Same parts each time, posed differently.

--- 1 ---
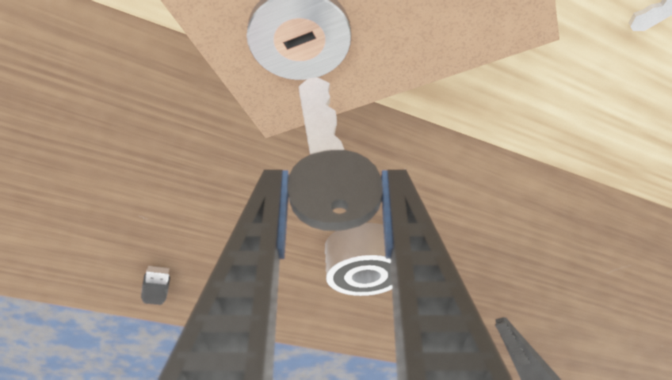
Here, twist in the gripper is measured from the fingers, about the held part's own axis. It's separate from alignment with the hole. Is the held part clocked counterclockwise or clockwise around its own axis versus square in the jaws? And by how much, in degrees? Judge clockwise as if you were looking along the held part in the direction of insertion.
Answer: Counterclockwise, 0.2°
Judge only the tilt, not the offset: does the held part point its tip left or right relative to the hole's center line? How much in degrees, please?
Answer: Left, 6.1°
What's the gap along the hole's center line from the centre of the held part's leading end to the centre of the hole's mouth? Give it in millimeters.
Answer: 9.1 mm

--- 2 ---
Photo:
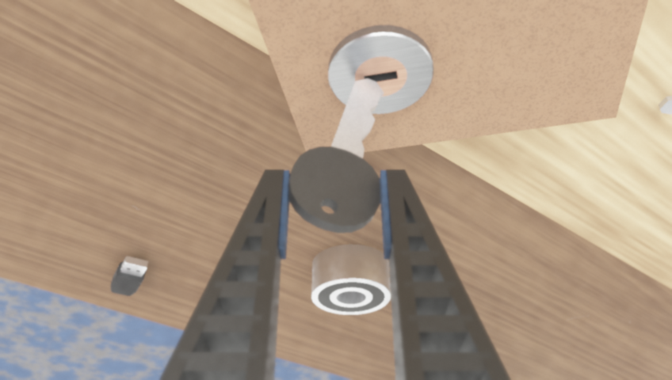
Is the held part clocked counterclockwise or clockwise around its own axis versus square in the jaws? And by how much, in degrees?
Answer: Clockwise, 15.8°
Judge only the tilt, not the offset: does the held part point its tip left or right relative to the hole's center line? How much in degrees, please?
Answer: Right, 14.3°
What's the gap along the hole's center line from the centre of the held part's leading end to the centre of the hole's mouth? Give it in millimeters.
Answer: 0.5 mm

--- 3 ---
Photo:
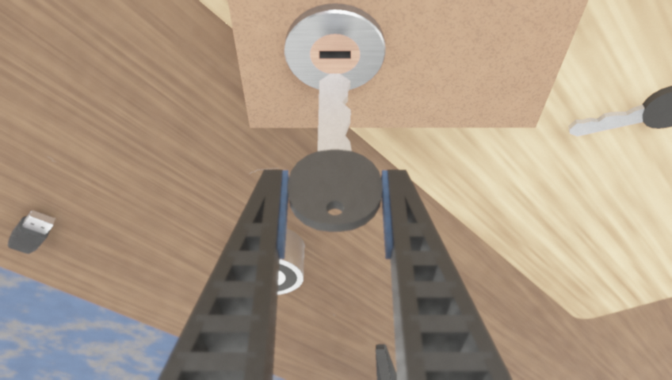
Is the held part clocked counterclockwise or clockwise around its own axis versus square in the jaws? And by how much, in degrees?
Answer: 0.0°
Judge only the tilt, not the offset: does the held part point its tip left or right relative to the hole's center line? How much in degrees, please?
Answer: 0.0°
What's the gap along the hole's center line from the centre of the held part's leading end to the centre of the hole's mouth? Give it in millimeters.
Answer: 9.6 mm

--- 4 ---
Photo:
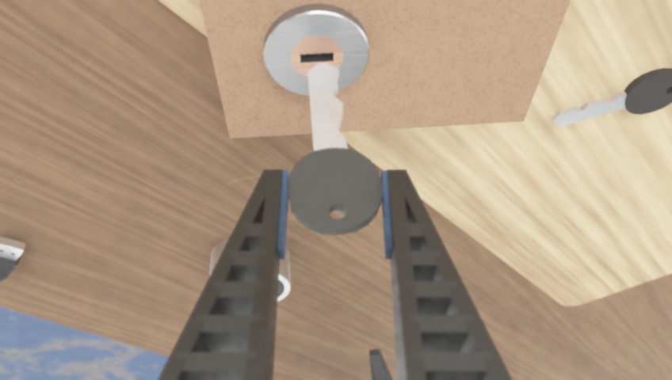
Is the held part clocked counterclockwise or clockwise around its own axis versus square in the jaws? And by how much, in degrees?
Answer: Clockwise, 0.5°
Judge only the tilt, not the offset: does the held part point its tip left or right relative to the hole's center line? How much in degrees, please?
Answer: 0.0°
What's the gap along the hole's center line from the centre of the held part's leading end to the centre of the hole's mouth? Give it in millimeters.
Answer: 3.3 mm

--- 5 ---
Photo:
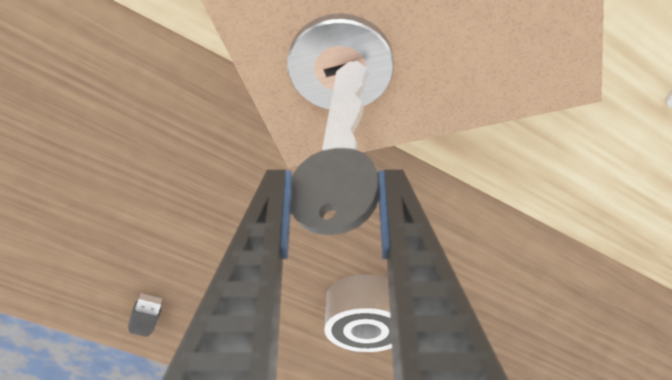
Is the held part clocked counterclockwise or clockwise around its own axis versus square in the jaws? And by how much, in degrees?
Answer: Counterclockwise, 17.2°
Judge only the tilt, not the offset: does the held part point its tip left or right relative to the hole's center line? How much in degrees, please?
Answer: Right, 5.8°
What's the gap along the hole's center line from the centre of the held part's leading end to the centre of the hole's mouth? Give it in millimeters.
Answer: 0.6 mm
